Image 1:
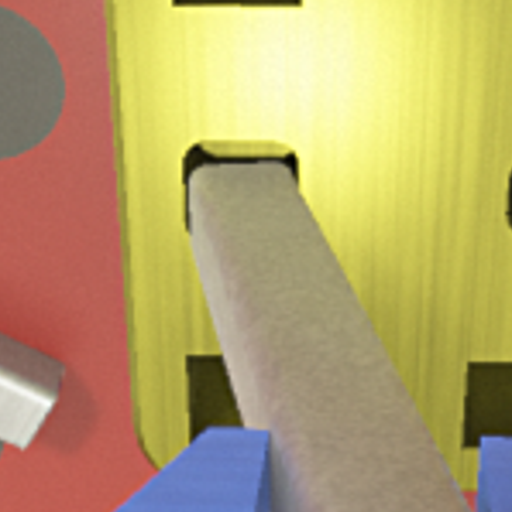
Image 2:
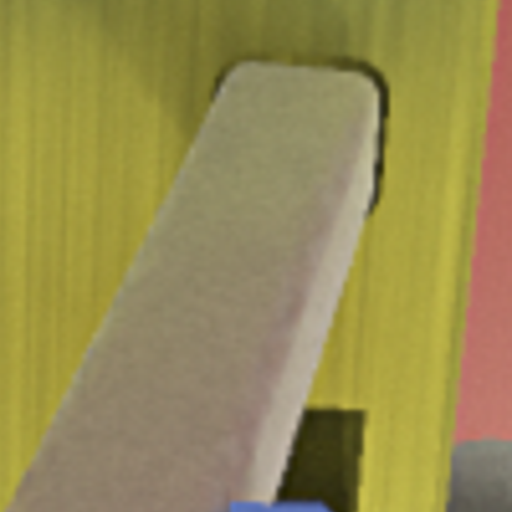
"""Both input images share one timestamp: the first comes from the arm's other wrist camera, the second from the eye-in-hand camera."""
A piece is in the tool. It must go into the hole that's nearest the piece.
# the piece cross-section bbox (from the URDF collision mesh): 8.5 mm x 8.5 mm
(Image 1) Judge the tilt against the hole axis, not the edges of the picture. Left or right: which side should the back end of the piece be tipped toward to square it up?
Left
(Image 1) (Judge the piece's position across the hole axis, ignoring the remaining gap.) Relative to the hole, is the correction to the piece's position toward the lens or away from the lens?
Toward the lens
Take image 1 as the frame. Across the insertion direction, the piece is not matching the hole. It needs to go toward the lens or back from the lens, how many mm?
Toward the lens, 0.7 mm.
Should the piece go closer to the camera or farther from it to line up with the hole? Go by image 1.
Closer
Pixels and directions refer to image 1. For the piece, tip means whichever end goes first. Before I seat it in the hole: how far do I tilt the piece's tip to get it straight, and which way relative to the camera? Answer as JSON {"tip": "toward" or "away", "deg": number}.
{"tip": "toward", "deg": 8}
